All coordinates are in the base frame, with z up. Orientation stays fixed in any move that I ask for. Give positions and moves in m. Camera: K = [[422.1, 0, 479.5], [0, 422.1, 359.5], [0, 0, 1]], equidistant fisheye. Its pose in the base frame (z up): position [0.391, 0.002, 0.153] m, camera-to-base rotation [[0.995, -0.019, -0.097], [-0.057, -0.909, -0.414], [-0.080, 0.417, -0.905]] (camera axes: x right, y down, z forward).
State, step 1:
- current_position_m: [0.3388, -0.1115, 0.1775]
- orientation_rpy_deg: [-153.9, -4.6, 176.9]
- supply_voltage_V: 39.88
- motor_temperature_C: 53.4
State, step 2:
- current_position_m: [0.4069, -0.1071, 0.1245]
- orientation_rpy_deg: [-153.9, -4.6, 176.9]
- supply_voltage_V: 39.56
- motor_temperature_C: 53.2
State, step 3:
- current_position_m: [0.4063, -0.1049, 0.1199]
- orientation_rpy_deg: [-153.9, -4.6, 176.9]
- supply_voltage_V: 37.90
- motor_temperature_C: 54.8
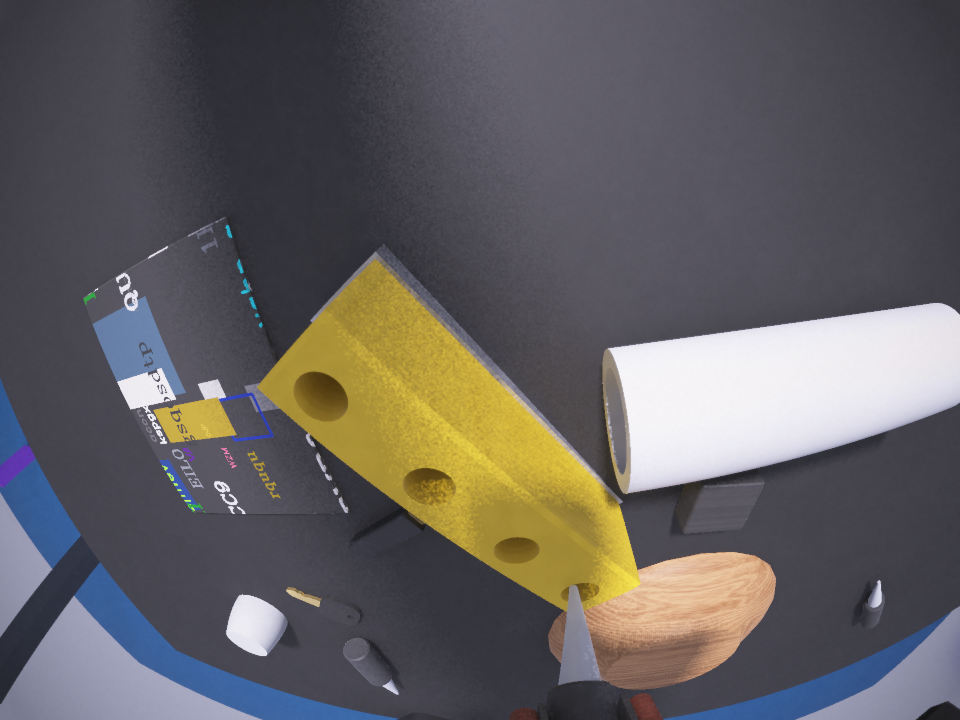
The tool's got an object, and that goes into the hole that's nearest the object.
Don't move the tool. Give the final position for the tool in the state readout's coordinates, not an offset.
[0.4063, -0.1049, 0.1199]
